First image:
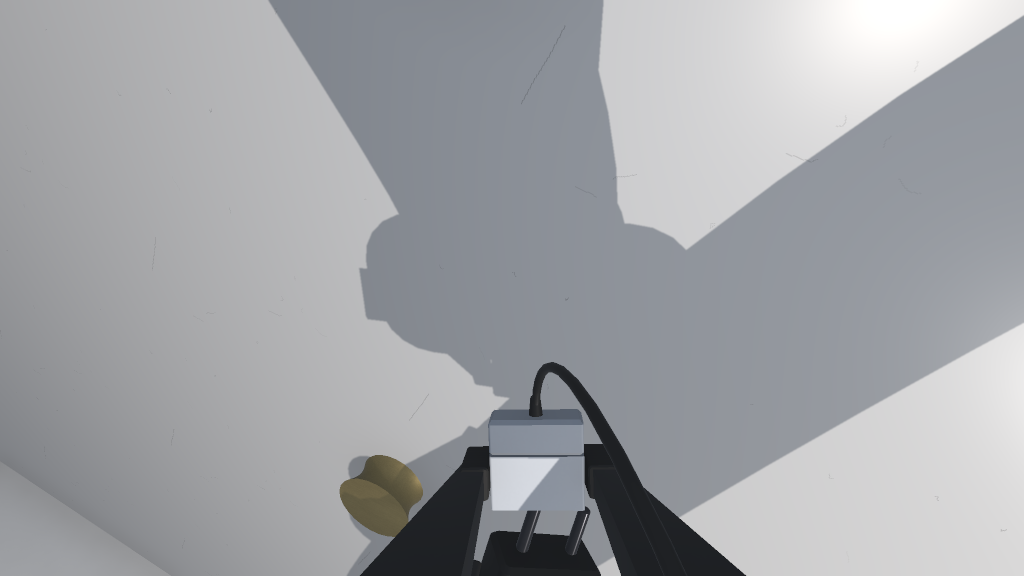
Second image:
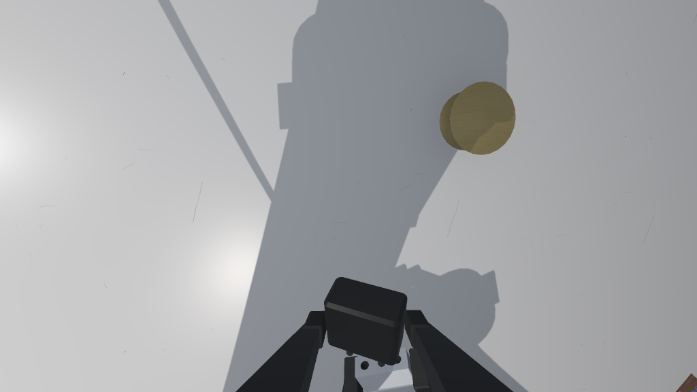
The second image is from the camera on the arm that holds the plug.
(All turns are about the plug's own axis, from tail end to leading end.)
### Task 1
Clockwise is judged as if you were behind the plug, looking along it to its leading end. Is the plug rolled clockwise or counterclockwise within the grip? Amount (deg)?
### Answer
Clockwise, 20.0 degrees

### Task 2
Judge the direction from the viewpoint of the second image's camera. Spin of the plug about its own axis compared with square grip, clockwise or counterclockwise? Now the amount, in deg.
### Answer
Clockwise, 20.0 degrees
